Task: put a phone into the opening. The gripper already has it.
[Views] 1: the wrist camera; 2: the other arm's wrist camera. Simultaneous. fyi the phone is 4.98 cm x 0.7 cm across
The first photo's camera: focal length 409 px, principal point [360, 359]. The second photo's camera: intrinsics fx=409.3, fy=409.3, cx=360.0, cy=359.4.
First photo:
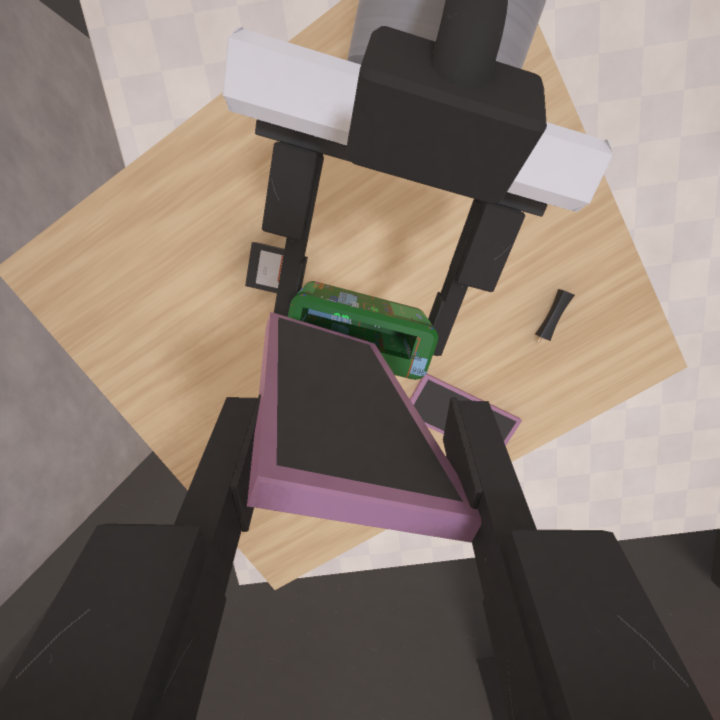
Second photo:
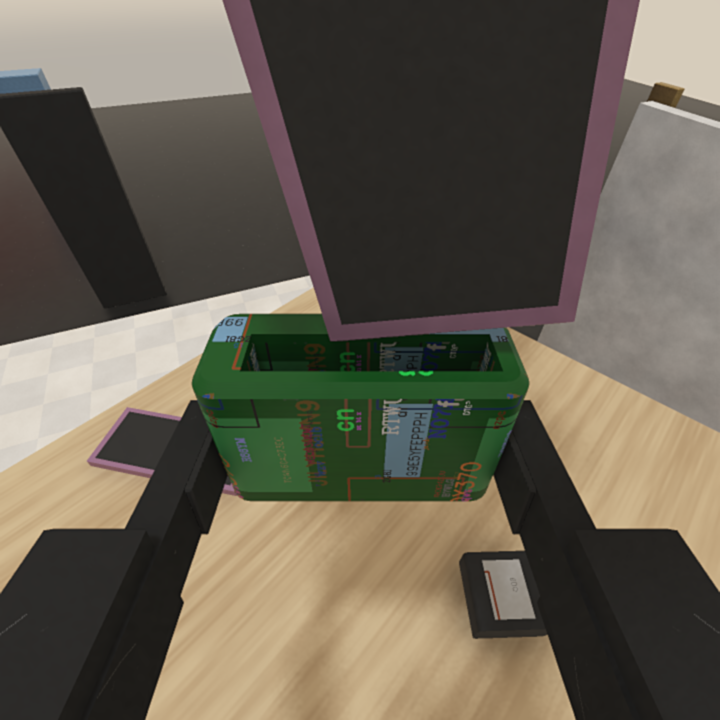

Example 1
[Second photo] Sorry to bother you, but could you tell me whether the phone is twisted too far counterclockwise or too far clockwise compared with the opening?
Clockwise
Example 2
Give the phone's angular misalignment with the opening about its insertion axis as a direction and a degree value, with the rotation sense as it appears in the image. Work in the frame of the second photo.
clockwise 6 deg
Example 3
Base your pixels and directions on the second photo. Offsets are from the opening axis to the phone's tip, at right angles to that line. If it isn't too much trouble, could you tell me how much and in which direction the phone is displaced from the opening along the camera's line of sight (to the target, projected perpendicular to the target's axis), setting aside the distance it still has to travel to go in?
5.5 mm away from the camera
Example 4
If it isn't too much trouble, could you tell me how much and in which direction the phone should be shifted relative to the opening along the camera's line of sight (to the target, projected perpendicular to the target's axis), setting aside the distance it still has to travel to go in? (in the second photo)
5.5 mm toward the camera
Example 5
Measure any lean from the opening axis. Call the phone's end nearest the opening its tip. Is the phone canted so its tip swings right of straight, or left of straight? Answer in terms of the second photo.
Right
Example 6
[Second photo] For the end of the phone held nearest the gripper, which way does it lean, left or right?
left
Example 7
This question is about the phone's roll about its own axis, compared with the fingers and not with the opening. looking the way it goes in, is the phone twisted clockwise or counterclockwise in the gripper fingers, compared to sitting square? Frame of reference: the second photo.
clockwise
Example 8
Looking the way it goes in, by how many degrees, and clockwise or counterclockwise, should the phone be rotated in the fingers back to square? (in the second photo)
It should be rotated 20° counterclockwise back to square.
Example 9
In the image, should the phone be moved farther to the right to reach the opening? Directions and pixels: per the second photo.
No
